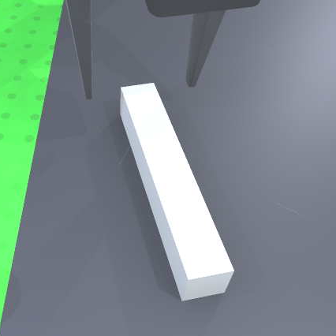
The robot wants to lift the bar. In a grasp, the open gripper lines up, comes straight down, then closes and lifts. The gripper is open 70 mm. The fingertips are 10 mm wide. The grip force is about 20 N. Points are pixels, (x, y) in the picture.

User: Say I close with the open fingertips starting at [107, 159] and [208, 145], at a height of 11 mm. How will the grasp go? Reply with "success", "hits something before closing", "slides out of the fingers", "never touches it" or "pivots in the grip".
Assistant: success
